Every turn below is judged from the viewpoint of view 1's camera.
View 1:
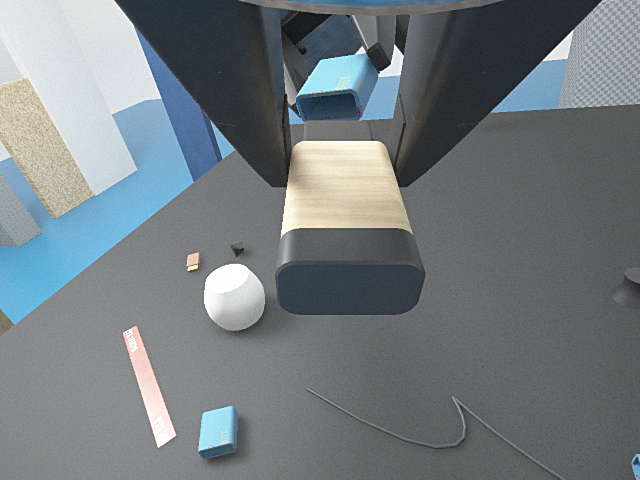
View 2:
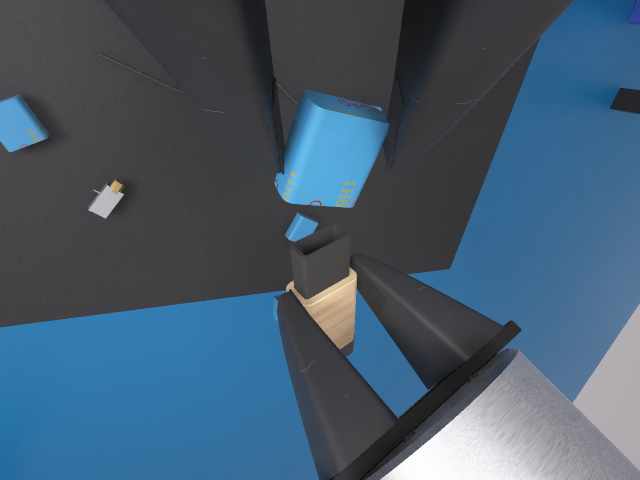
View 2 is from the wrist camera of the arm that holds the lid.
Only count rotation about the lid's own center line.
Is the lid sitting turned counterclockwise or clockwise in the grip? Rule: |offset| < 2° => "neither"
Clockwise
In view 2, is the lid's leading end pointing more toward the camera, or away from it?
Away
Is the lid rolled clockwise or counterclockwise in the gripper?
Clockwise
